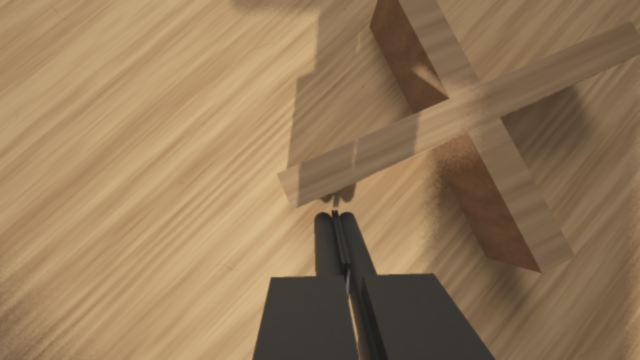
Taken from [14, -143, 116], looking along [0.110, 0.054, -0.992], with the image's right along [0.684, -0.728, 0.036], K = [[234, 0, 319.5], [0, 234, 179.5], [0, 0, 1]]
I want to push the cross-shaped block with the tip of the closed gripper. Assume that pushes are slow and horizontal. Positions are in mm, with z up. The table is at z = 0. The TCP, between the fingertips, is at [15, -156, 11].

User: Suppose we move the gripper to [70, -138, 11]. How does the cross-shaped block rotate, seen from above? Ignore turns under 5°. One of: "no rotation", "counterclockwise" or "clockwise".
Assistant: clockwise

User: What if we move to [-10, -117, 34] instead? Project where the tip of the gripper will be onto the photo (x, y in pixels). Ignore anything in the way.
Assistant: [208, 208]
